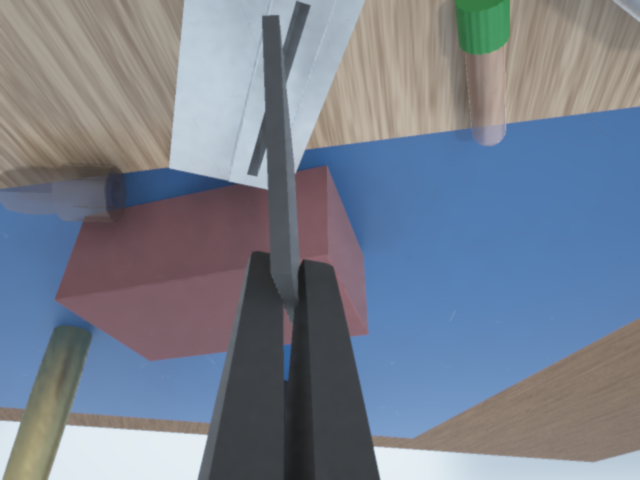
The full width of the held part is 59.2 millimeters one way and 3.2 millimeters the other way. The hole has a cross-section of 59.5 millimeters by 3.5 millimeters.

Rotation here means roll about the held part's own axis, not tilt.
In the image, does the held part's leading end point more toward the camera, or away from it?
away
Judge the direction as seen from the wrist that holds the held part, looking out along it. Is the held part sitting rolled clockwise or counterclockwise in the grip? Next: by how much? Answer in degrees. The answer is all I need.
16.8° counterclockwise
